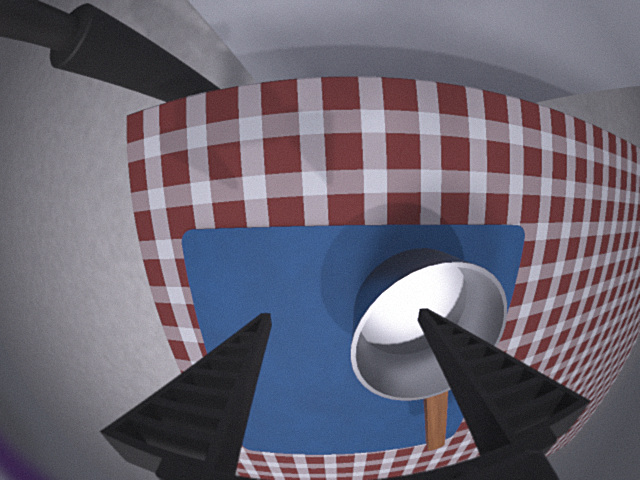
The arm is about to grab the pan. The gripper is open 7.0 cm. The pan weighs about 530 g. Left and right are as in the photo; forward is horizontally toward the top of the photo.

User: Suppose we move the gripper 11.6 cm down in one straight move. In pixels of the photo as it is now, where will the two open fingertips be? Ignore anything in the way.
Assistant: (294, 246) and (374, 245)

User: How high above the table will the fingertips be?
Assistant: -1.0 cm

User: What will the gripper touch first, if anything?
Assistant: The pan

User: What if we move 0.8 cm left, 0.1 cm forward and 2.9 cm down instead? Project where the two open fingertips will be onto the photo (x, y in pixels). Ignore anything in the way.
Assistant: (265, 289) and (388, 287)

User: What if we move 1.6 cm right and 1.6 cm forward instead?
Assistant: (305, 290) and (453, 283)

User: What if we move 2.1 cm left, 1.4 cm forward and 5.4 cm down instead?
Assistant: (253, 253) and (361, 251)

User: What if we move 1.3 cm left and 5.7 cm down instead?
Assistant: (266, 272) and (371, 270)
